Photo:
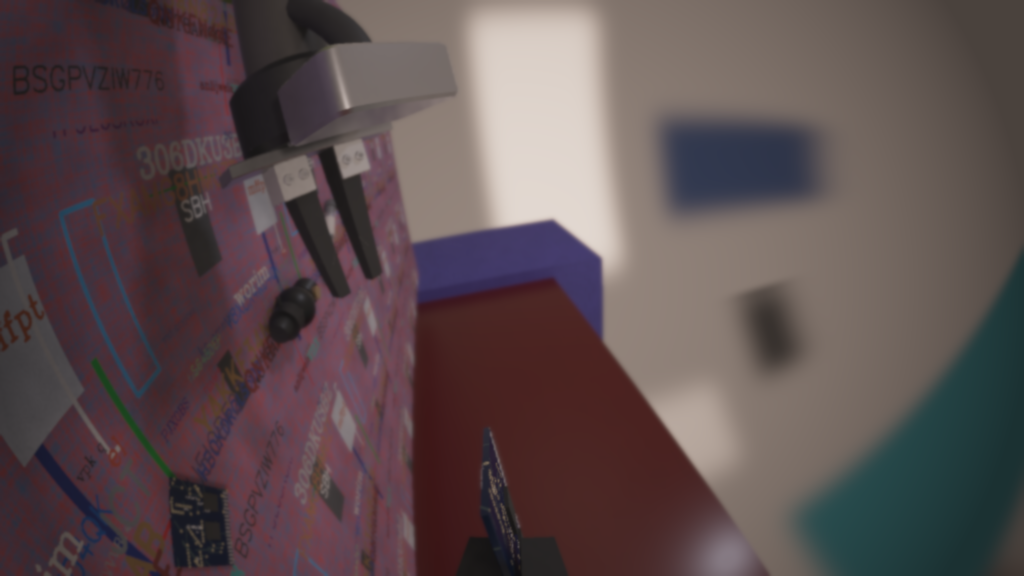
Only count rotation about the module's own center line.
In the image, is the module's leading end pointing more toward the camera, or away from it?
Away
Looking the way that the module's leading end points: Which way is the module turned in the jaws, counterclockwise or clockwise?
Counterclockwise
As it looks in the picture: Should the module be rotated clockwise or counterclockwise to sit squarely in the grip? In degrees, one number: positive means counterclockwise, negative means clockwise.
-14
